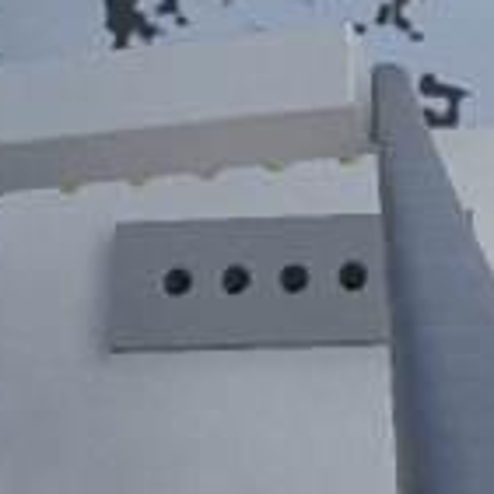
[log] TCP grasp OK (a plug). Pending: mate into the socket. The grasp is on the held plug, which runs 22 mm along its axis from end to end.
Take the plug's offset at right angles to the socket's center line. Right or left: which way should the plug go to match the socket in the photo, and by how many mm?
Right, 6 mm
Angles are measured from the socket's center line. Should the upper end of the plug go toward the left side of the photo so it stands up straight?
No
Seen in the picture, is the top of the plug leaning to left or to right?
left
